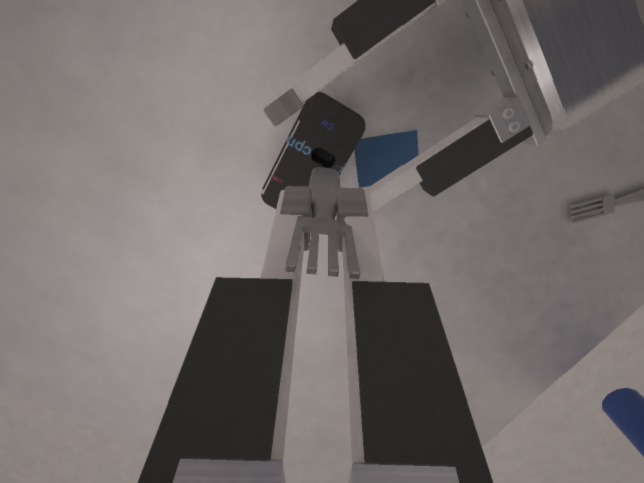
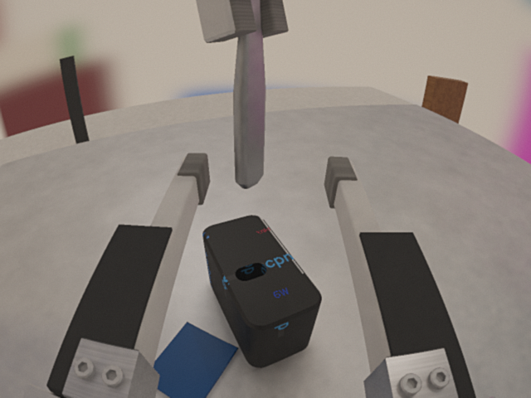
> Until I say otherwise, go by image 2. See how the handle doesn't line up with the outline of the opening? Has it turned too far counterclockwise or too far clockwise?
counterclockwise
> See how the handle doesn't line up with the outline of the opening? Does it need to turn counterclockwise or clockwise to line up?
clockwise
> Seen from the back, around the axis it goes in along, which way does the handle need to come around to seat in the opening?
Clockwise
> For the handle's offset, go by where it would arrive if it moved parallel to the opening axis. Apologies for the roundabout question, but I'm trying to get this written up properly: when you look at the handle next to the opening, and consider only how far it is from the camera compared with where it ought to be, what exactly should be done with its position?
Move it farther from the camera
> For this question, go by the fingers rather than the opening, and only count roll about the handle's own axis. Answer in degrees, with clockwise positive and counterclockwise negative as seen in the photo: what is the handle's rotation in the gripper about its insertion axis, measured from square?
+5°
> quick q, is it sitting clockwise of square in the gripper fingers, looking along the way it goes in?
yes
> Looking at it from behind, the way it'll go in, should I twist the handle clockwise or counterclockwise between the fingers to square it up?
counterclockwise
